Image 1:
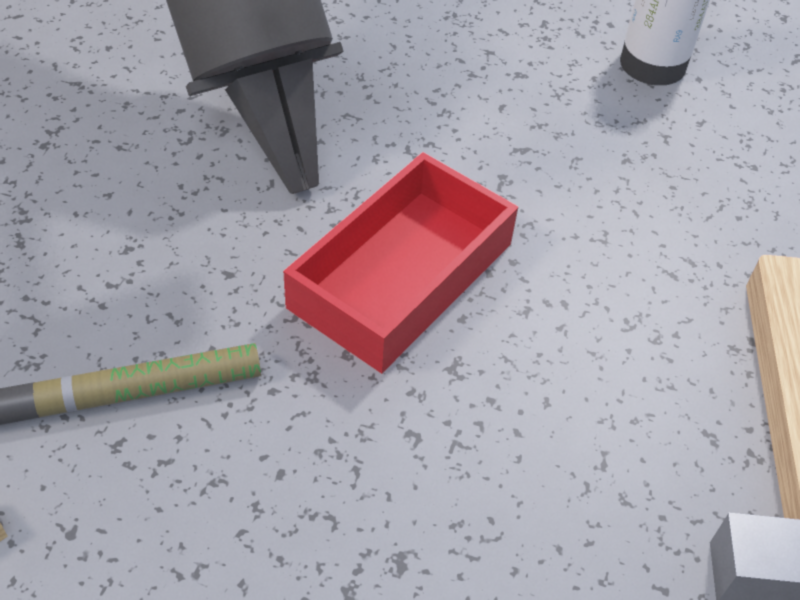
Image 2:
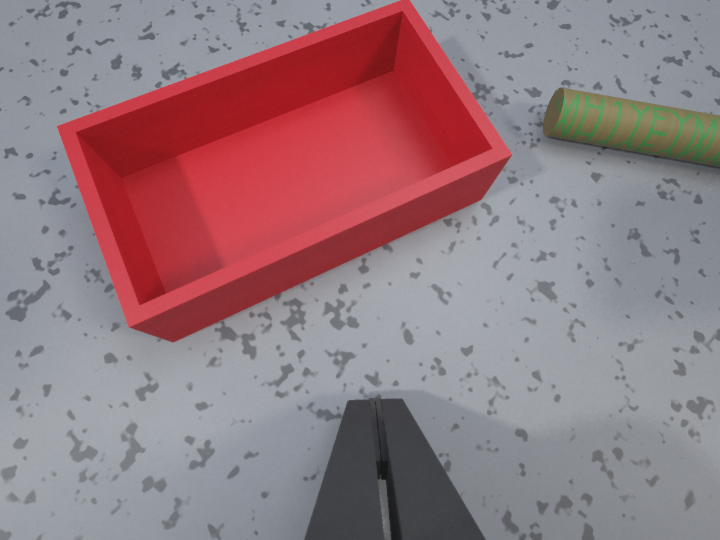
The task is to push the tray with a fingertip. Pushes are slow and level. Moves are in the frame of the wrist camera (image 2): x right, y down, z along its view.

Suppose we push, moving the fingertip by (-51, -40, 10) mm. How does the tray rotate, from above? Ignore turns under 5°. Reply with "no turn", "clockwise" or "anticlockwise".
clockwise
